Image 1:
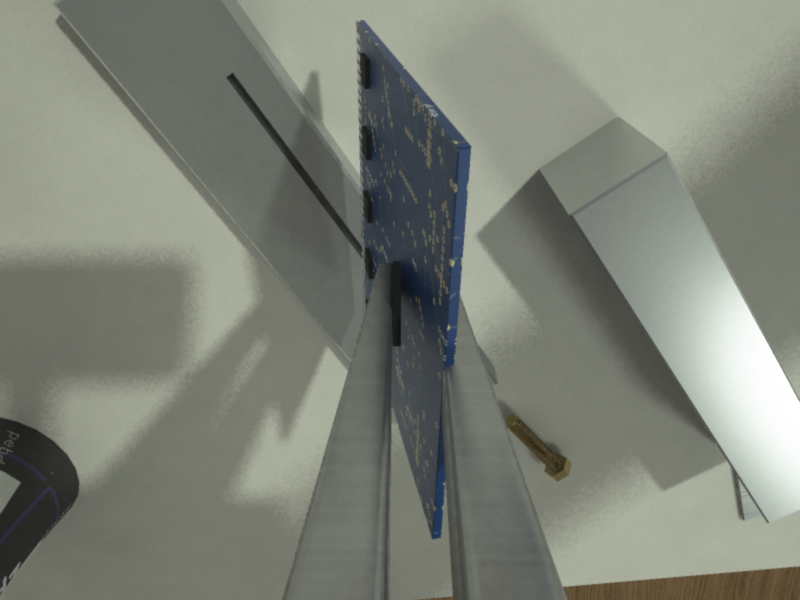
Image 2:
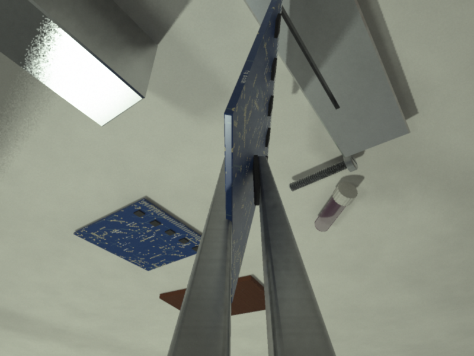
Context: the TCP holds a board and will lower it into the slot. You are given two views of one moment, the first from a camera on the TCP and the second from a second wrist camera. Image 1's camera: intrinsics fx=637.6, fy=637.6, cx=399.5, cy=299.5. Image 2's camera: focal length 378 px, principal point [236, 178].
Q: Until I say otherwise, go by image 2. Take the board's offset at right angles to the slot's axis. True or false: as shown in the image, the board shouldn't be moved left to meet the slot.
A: True
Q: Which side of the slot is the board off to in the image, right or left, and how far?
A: Left, 13 mm
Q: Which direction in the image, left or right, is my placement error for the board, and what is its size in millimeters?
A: Left, 13 mm
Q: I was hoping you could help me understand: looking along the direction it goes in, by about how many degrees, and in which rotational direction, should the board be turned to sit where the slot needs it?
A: 33° counterclockwise
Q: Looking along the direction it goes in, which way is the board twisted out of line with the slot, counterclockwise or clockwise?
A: It's twisted 33° clockwise out of line.
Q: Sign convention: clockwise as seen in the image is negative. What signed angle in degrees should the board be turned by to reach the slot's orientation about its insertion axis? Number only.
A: 33
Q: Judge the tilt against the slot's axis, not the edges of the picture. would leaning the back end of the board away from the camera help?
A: yes
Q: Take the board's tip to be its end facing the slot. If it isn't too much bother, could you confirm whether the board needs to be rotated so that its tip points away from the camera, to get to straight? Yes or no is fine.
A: No
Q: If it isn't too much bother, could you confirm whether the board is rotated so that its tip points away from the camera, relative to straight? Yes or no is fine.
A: Yes
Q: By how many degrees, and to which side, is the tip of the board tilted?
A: 11° to the right
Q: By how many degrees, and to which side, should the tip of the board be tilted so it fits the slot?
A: 11° to the left
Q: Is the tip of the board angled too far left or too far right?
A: Too far right
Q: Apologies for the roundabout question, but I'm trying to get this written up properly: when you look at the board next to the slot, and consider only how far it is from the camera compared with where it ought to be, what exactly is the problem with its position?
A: It's too far from the camera
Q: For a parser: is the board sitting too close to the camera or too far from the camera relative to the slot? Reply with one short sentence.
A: It is too far from the camera.
